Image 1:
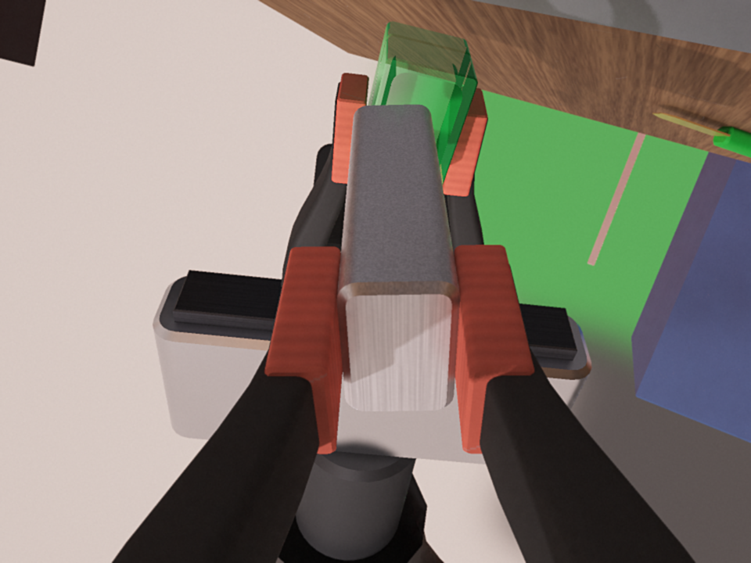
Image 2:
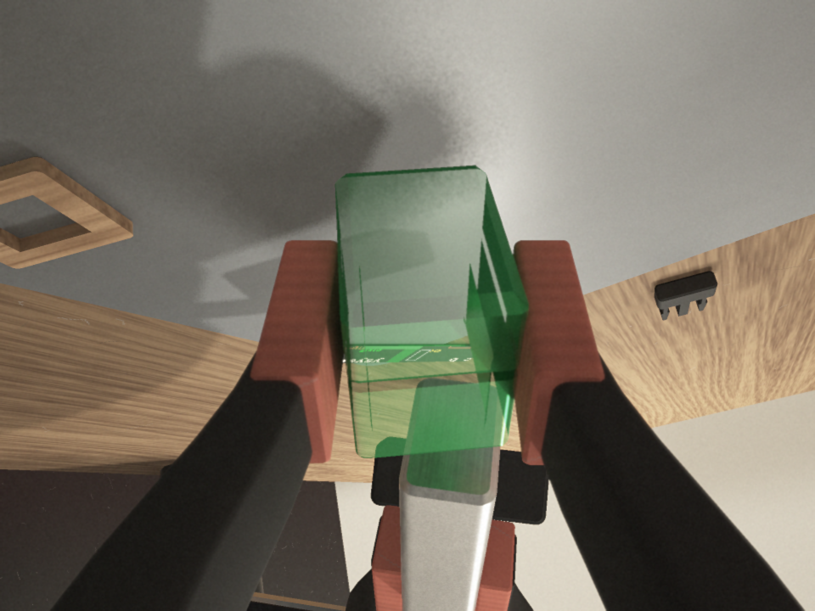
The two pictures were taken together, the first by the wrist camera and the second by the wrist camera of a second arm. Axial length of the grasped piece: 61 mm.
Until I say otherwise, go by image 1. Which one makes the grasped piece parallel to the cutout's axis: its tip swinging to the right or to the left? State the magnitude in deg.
Right, 1°
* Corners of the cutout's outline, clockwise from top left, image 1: (395, 69), (466, 86), (435, 180), (370, 166)
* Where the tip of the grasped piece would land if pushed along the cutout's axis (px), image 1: (392, 123)
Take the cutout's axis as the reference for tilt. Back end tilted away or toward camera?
toward
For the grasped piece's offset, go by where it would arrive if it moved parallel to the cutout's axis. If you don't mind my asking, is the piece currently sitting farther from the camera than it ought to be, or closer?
closer
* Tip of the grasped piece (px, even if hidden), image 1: (392, 157)
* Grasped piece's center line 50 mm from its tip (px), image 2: (443, 558)
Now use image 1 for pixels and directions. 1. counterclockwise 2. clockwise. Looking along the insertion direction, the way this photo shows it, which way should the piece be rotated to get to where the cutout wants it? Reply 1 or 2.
2
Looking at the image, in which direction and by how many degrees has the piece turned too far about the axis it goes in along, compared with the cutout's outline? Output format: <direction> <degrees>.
counterclockwise 15
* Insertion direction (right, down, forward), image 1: [0.02, -0.63, 0.78]
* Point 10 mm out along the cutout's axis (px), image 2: (421, 412)
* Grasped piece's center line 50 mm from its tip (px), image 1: (397, 307)
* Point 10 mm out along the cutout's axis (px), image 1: (417, 148)
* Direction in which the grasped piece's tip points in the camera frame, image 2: [0.00, -0.69, -0.72]
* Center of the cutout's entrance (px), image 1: (416, 128)
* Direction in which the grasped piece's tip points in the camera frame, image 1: [0.01, -0.60, 0.80]
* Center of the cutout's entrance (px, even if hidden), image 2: (421, 372)
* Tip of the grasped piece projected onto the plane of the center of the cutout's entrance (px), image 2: (458, 370)
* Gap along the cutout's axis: 16 mm
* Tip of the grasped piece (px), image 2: (454, 433)
